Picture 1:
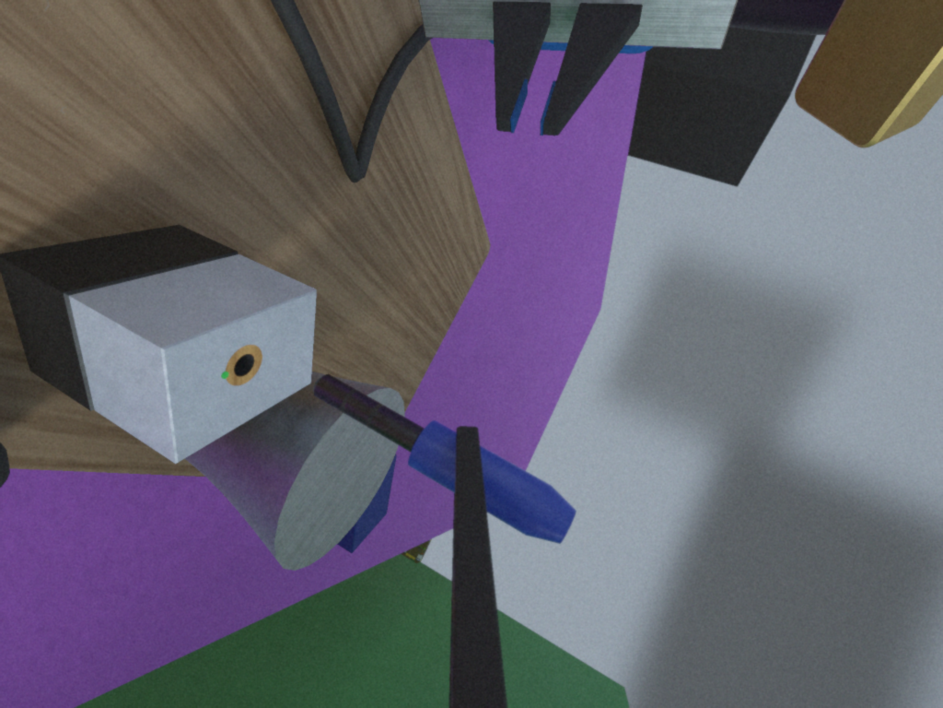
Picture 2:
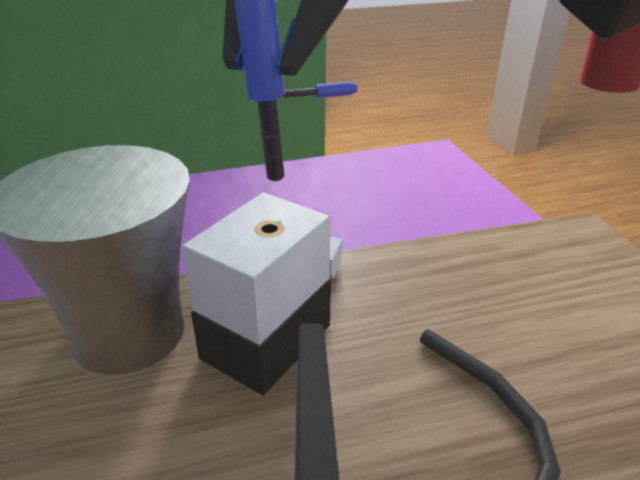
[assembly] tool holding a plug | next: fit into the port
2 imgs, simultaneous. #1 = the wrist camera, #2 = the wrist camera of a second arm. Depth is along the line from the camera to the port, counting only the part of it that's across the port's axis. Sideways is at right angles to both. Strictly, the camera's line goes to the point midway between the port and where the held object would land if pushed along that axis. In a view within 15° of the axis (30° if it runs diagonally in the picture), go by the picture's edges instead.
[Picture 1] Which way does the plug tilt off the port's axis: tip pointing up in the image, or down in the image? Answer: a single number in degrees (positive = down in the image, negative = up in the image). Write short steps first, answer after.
Tip at x=319, y=383
50 mm back along its center line: x=498, y=486
If it were straight, that would be at x=500, y=479
The difference has a component of 7.7 px down in the image
At about 4.67 px/mm, that's 7.7 / 4.67 = 1.6 mm
Its rear end leans asin(1.6 / 50) = 2° that way, so its tip points up in the image
=> -2
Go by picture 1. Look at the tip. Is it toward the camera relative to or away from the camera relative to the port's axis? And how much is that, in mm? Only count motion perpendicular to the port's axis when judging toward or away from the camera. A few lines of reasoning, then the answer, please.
Picture 1: tip at x=319, y=383, port at x=244, y=365
Picture 2: tip at x=276, y=178, port at x=269, y=228
Let g be the gap along the axis, d the offset away from picture 1's camera, and s the offset downward in picture 1
s ≈ -4.8 mm
In picture 1 it looks 16.8 mm out along the axis: 0.78 g + 0.62 d + 0.01 s = 16.8
In picture 2 it looks 3.2 mm across the axis (right is positive): -1.0 d - 0.1 s = 3.2
Solving: g = 23.8 mm, d = -2.7 mm
=> toward, 2.7 mm
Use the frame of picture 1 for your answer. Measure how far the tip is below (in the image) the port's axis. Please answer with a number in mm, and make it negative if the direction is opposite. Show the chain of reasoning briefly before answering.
Tip at x=319, y=383, port at x=244, y=365
Gap along the axis ≈ 23.7 mm
Pushed straight in, it lands at x=248, y=346
Its miss has a component of 18.8 px up in the image
Scale that way ≈ 3.93 px/mm
Offset = 18.8 / 3.93 = 4.8 mm
=> -4.8
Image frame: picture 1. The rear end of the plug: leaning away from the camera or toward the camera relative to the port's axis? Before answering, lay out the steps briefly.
Tip at x=319, y=383
50 mm back along its center line: x=498, y=486
If it were straight, that would be at x=500, y=479
The difference has a component of 1.7 px away from the camera
At about 0.56 px/mm, that's 1.7 / 0.56 = 3.0 mm
Its rear end leans asin(3.0 / 50) = 3° that way, so its tip points toward the camera
=> away
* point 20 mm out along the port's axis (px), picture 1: x=303, y=397
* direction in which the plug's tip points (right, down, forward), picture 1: [-0.87, -0.44, 0.23]
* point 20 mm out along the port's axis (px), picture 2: x=266, y=182
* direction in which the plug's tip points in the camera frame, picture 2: [0.06, 0.84, 0.54]
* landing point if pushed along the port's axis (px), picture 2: x=278, y=234
